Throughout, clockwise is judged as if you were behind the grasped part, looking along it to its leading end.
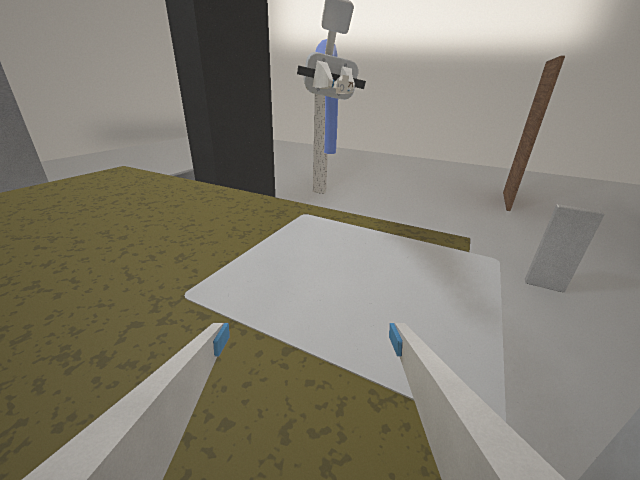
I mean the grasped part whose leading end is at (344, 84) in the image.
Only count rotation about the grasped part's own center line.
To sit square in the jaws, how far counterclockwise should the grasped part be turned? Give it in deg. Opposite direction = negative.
5.5
